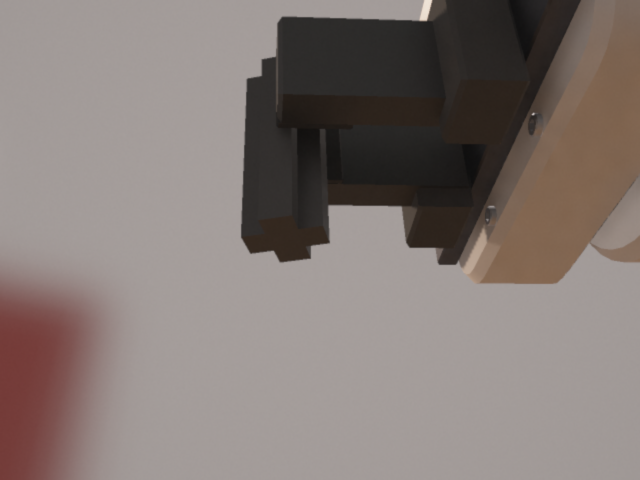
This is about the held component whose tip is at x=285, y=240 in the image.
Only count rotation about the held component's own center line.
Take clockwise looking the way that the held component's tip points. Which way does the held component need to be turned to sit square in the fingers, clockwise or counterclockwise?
counterclockwise
